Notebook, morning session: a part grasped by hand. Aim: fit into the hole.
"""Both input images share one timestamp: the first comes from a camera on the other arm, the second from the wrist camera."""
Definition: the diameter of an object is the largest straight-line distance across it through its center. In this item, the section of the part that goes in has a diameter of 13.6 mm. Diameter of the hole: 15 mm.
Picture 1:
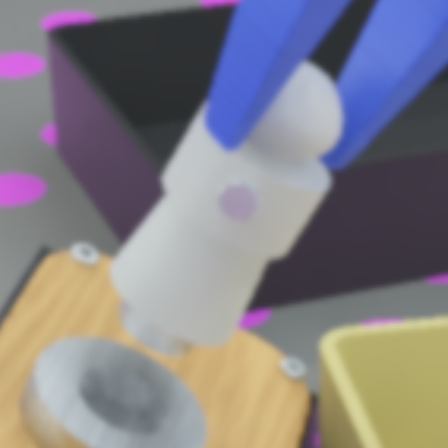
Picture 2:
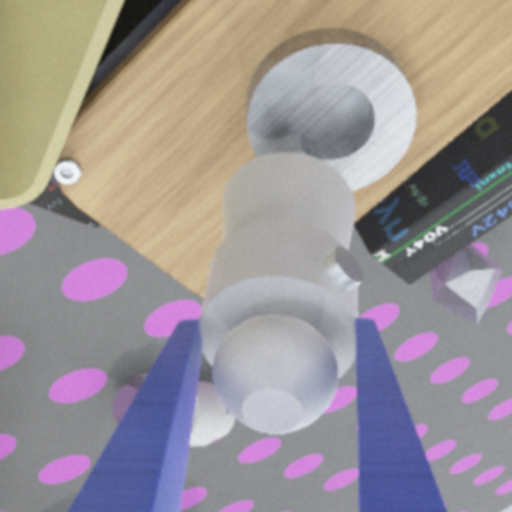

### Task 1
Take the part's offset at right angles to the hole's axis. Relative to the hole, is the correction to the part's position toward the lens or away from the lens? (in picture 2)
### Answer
Toward the lens
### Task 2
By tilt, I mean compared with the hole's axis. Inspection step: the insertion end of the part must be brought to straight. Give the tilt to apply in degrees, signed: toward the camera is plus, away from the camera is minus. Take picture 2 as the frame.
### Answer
-2.0°
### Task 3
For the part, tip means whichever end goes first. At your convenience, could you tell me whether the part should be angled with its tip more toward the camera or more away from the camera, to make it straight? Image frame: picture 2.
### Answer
Away
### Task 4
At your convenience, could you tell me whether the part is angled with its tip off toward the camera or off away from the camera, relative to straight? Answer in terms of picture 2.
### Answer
Toward
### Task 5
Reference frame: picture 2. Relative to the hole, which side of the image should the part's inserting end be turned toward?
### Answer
Left
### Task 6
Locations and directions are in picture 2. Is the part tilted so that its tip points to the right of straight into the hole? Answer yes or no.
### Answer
yes
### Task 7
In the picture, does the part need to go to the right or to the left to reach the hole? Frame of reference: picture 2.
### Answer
It needs to go to the right.
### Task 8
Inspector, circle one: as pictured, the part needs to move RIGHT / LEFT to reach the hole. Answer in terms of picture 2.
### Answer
Right
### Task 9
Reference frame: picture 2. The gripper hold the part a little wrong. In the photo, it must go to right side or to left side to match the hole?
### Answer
Right side
